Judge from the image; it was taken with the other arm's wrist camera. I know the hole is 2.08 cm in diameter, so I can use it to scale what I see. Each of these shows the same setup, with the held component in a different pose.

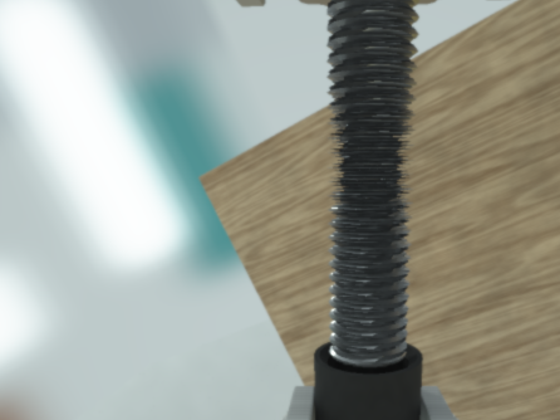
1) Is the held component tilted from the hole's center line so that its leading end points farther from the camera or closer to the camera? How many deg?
0.0 deg

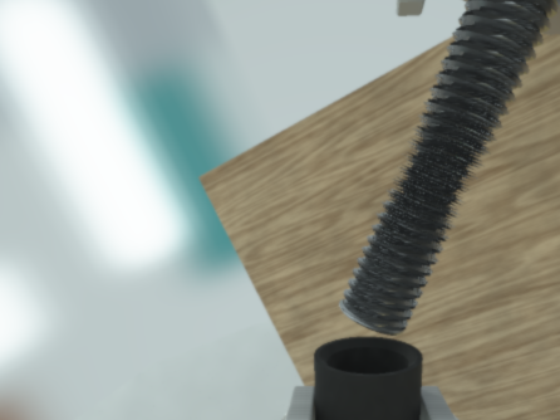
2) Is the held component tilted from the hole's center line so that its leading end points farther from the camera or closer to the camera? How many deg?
Farther, 1.7 deg

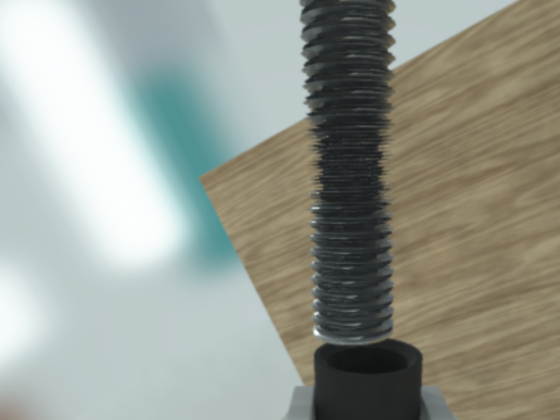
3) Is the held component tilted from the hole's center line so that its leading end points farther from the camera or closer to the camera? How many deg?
0.0 deg

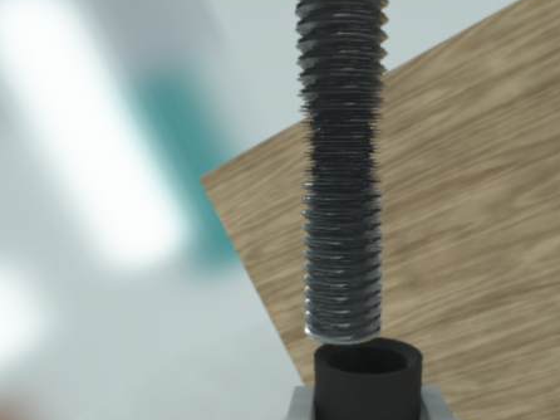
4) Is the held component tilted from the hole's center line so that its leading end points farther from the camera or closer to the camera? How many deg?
Farther, 2.0 deg

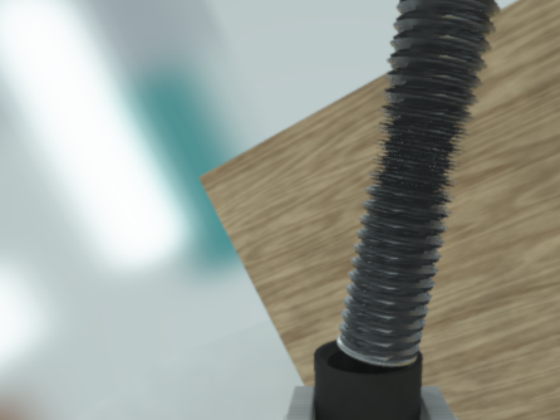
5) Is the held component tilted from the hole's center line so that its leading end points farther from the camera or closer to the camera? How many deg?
Farther, 1.8 deg

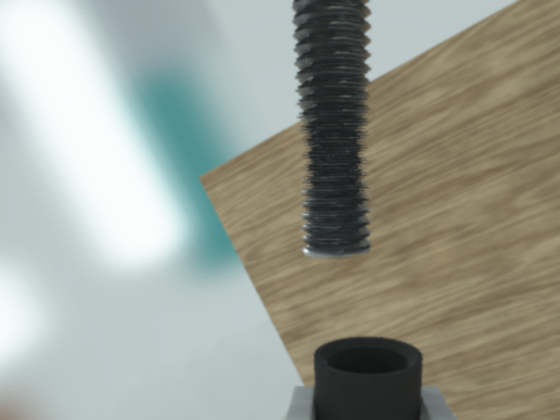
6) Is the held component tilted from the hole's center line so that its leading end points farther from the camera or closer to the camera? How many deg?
Farther, 0.7 deg

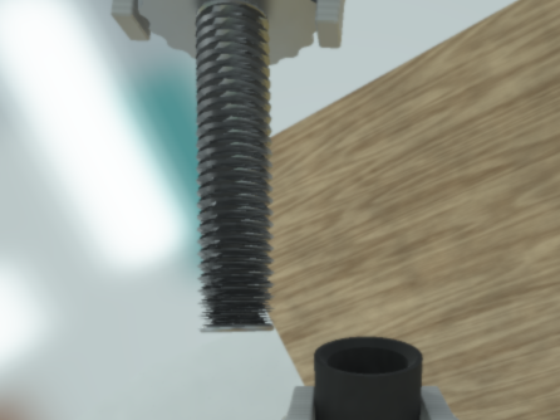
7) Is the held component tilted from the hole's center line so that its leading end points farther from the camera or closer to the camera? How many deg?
Closer, 19.3 deg

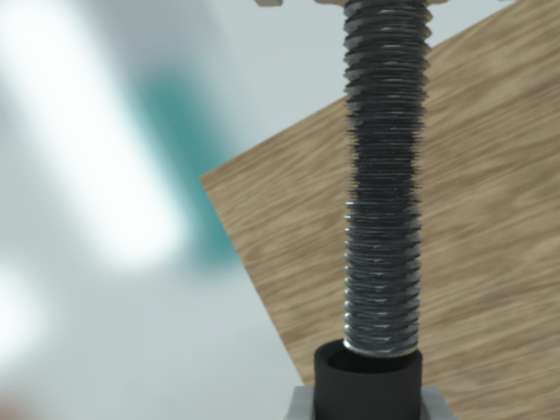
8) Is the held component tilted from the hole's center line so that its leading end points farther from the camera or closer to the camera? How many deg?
0.0 deg
